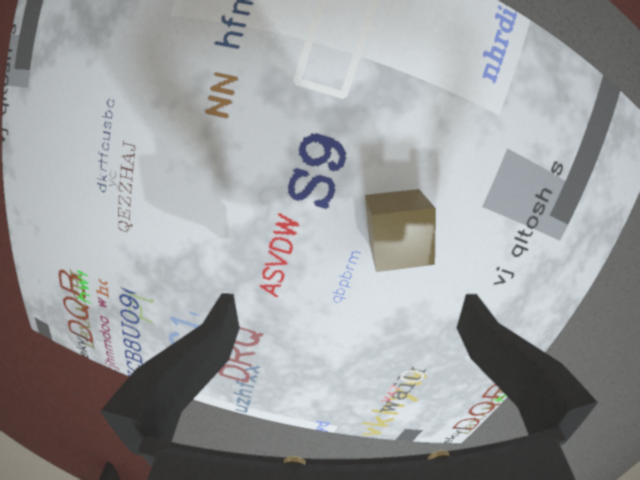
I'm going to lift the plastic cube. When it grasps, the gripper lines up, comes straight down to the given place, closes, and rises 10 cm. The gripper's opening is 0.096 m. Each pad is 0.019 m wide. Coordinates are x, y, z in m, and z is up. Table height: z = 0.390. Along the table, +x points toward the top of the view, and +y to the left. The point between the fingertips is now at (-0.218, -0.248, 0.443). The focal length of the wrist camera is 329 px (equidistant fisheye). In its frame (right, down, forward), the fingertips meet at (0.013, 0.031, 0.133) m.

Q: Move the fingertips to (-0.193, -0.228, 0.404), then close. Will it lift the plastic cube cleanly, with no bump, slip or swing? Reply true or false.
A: false

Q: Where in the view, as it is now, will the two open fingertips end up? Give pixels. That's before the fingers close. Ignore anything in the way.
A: (213, 222) and (407, 223)

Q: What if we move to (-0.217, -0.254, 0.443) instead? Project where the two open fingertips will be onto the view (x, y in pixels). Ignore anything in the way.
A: (250, 310) and (473, 309)

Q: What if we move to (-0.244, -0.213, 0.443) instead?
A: (178, 348) and (376, 357)

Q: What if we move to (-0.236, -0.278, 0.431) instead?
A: (310, 329) and (497, 323)
